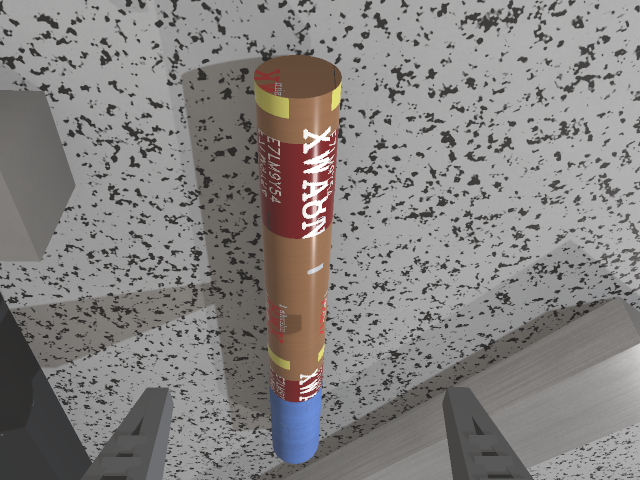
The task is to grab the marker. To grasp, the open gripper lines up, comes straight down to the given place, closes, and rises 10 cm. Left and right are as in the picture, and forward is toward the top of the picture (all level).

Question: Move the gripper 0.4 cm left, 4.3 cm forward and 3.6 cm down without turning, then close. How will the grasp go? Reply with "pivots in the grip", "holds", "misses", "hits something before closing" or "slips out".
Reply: holds
